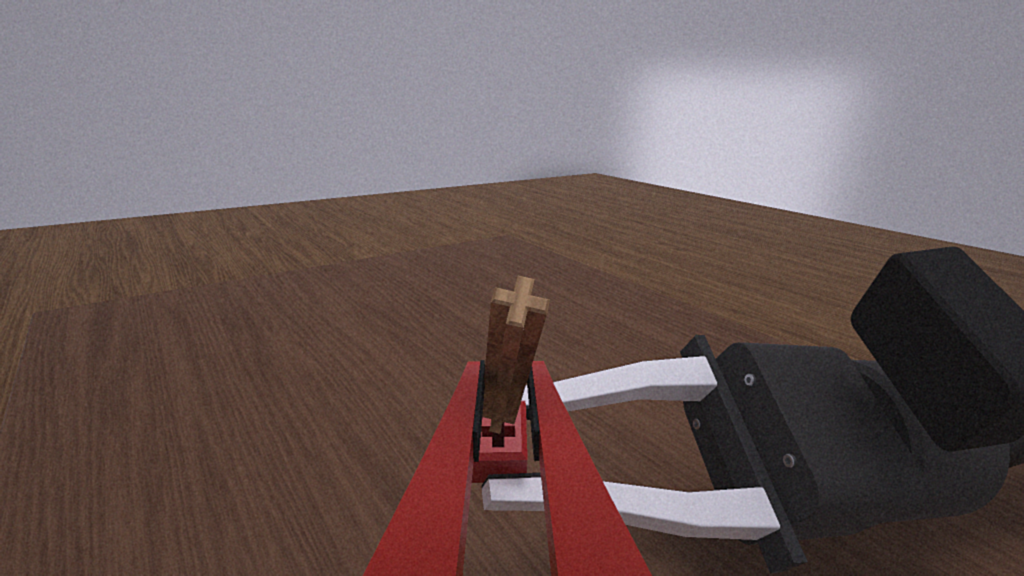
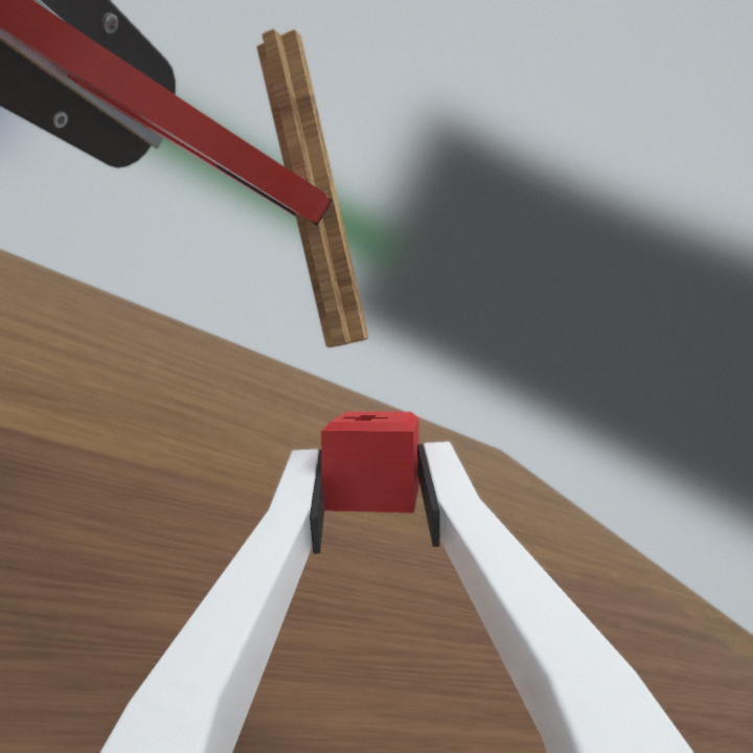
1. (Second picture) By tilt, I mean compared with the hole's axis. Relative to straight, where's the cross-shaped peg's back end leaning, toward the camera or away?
It's leaning toward the camera.
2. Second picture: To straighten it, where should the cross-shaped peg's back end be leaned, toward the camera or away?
It should be leaned away from the camera.
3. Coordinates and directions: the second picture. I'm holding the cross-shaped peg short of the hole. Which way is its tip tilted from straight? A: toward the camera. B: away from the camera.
B
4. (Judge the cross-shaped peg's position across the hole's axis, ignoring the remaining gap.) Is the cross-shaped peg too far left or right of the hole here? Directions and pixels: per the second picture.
left
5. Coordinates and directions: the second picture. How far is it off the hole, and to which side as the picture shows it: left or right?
4.1 mm to the left
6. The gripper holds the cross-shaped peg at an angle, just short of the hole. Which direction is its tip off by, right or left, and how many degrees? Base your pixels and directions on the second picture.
Right, 12 degrees
